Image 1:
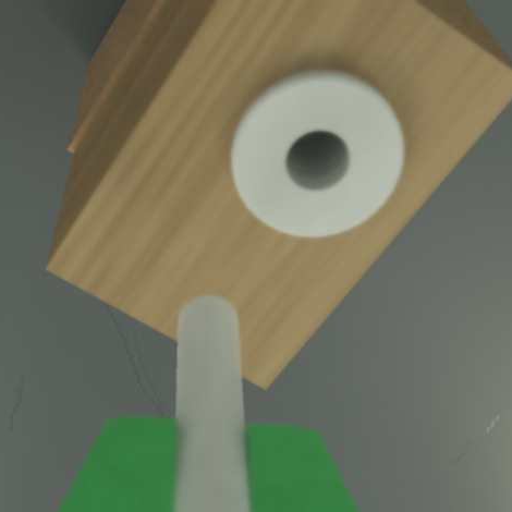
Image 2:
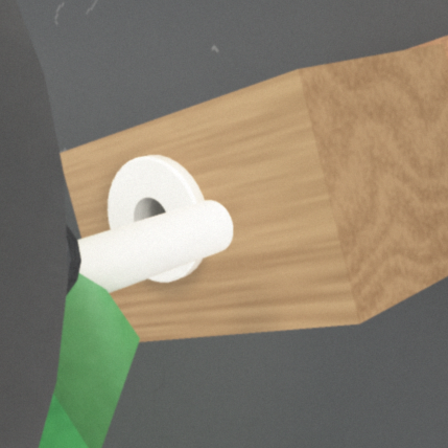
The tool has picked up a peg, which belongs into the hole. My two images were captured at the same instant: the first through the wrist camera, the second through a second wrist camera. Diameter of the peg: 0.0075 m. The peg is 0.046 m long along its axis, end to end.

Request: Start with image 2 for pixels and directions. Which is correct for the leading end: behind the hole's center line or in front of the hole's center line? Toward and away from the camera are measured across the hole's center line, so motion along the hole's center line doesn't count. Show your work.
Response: Image 2: leading end at [212, 226], hole at [150, 221]
Image 1: leading end at [207, 320], hole at [317, 161]
Let g be the gap along the axis, d the offset away from image 2's camera, and s the offset downward in image 2
s ≈ 3.7 mm
In image 2 it looks -8.0 mm out along the axis: 0.71 g + 0.7 d - 0.01 s = -8.0
In image 1 it looks 15.5 mm out along the axis: 0.4 g - 0.64 d - 0.65 s = 15.5
Solving: g = 10.1 mm, d = -21.6 mm
Final answer: in front
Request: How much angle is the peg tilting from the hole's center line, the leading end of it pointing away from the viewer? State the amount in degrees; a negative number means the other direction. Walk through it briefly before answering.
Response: If it were straight, the peg would be seen about 42° from end-on
It's seen about 42° from end-on
Its back end leans 42 - 42 = 0°
Final answer: 0
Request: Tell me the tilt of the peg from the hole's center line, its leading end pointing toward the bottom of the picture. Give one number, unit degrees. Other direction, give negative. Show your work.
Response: Leading end at [212, 226]
20 mm back along its center line: [111, 260]
If it were straight, that would be at [111, 260]
The difference has a component of 0.0 px toward the bottom of the picture
At about 7.92 px/mm, that's 0.0 / 7.92 = 0.0 mm
Its back end leans asin(0.0 / 20) = 0° that way
Final answer: 0
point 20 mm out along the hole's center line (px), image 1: [335, 233]
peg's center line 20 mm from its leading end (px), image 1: [209, 414]
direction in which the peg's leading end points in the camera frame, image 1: [0.03, -0.58, 0.82]
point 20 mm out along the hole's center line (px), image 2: [61, 248]
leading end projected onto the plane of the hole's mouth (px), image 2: [255, 211]
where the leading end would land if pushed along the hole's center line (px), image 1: [207, 281]
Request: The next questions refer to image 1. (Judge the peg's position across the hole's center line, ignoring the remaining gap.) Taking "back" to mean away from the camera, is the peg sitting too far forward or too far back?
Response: too far back
